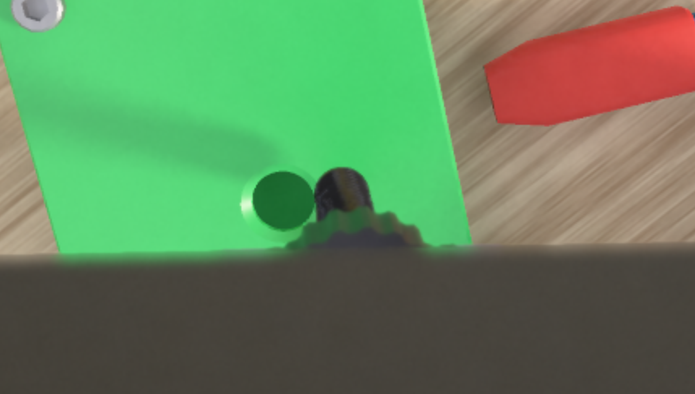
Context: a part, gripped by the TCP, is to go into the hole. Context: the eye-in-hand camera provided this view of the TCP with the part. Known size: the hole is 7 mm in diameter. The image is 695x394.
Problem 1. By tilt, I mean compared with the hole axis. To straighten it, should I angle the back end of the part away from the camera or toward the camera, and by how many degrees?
Toward the camera, 2 degrees

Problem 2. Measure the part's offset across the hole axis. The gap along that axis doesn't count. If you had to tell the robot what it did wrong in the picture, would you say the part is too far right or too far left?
I'd say it's too far right.

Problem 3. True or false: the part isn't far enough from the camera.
True

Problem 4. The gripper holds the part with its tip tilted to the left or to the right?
The tip is tilted to the left.

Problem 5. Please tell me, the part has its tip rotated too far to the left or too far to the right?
Too far to the left.

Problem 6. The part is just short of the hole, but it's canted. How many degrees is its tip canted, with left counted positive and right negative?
+7°
